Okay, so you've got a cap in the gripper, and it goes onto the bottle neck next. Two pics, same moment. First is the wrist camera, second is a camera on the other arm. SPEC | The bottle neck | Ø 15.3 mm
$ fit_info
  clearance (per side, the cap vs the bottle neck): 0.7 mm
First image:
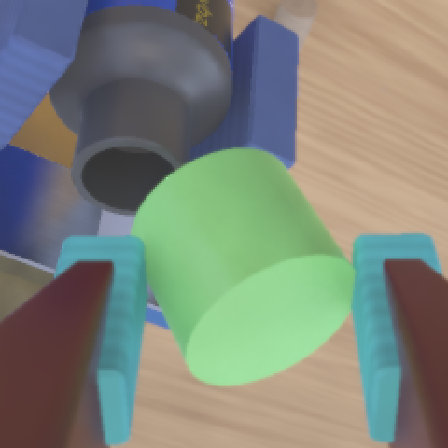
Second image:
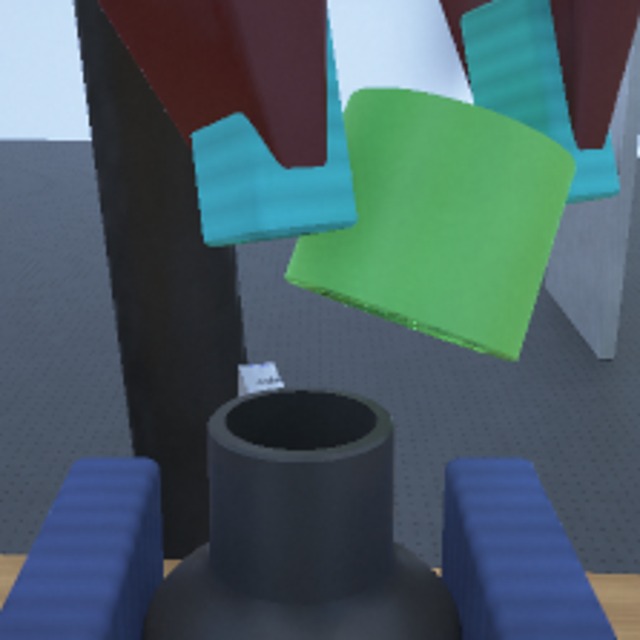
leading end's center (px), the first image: (212, 212)
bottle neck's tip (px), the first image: (129, 179)
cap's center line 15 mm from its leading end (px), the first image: (263, 302)
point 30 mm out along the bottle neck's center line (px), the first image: (105, 387)
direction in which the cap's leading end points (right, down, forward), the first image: [-0.43, -0.62, 0.65]
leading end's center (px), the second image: (397, 320)
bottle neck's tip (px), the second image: (301, 417)
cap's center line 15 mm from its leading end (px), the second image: (448, 165)
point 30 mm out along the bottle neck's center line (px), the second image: (299, 51)
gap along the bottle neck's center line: 6 mm
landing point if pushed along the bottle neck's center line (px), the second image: (396, 388)
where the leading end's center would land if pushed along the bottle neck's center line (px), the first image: (213, 175)

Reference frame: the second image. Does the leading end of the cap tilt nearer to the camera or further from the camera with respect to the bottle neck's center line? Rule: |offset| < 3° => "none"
nearer

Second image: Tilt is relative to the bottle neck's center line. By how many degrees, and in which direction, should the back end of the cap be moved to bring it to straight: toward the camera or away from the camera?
16°, toward the camera

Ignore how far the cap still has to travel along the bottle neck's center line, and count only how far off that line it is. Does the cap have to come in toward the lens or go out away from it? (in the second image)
in

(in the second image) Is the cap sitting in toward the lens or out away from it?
out

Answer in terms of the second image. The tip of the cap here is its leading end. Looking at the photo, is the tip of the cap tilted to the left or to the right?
To the left.

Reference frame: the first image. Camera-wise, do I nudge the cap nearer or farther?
farther

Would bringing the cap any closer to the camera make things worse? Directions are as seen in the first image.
Yes
